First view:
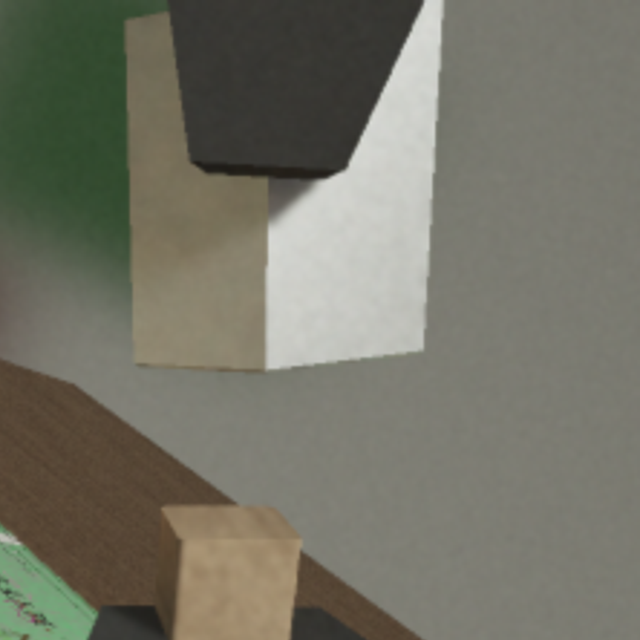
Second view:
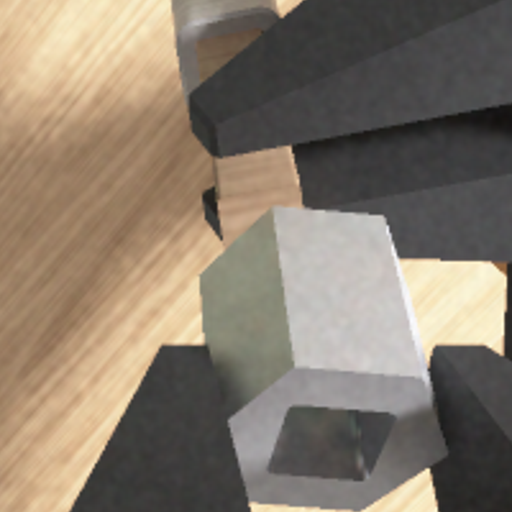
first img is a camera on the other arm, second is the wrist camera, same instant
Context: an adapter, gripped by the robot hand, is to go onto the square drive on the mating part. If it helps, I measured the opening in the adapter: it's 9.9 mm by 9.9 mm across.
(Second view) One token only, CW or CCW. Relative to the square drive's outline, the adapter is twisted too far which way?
CW
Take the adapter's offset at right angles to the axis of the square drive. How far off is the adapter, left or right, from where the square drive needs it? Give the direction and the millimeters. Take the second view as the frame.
3.2 mm right
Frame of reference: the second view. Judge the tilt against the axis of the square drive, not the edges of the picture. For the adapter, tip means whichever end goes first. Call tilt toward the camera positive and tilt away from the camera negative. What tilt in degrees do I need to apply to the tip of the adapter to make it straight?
-5°
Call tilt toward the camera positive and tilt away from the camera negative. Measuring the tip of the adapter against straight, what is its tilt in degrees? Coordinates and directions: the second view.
+5°
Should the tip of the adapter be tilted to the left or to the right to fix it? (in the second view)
The tip should be tilted to the left.
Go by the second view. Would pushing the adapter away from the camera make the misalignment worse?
No
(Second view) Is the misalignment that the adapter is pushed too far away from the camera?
No
